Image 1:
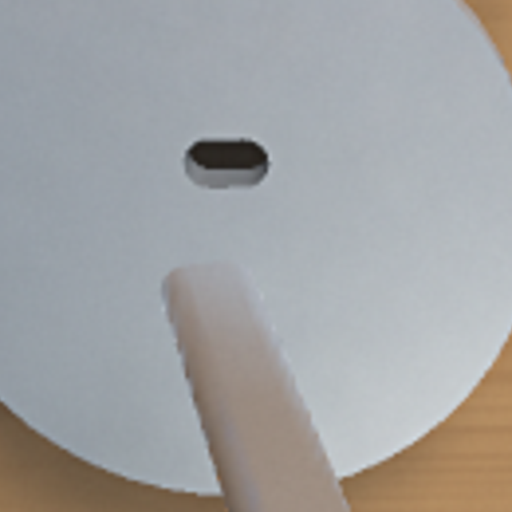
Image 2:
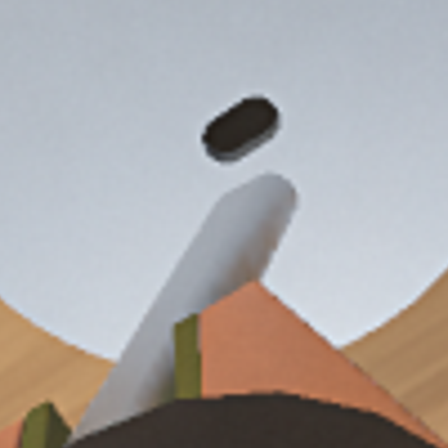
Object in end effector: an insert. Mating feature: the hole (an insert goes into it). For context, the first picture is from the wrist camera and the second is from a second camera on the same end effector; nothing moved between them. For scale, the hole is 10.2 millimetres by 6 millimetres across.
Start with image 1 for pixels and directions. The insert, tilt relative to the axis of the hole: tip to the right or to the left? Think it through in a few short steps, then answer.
Tip at (208, 288)
30 mm back along its center line: (264, 445)
If it were straight, that would be at (188, 436)
The difference has a component of 77.1 px to the right
At about 11.52 px/mm, that's 77.1 / 11.52 = 6.7 mm
Its tail end leans asin(6.7 / 30) = 13° that way, so its tip points to the left
So: left
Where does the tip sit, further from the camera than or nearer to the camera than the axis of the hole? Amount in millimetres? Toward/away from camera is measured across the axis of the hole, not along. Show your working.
Tip at (208, 288), hole at (226, 163)
Gap along the axis ≈ 36.3 mm
Pushed straight in, it lands at (225, 157)
Its miss has a component of 5.7 px nearer to the camera
Scale that way ≈ 8.08 px/mm
Offset = 5.7 / 8.08 = 0.7 mm
So: nearer, 0.7 mm
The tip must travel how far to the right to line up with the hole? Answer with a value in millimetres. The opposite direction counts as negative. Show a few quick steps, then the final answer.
Tip at (208, 288), hole at (226, 163)
Gap along the axis ≈ 36.3 mm
Pushed straight in, it lands at (225, 157)
Its miss has a component of 1.3 px to the left
Scale that way ≈ 8.47 px/mm
Offset = 1.3 / 8.47 = 0.2 mm
So: 0.2
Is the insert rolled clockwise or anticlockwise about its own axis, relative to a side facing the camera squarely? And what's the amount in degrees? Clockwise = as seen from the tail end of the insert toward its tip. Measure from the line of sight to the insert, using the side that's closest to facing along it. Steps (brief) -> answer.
Across its tip, its midline runs from (160, 292) to (254, 284)
Square to the camera, that would run from (163, 304) to (252, 272)
So it's rolled about 16° clockwise
So: clockwise, 16 deg
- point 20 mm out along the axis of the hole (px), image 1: (217, 231)
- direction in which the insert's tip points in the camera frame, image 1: [-0.23, -0.59, 0.77]
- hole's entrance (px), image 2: (241, 129)
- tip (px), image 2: (254, 208)
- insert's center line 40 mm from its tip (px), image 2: (169, 361)
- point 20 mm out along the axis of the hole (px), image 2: (245, 167)
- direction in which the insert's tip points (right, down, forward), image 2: [0.24, -0.24, 0.94]
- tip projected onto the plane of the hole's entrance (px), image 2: (244, 134)
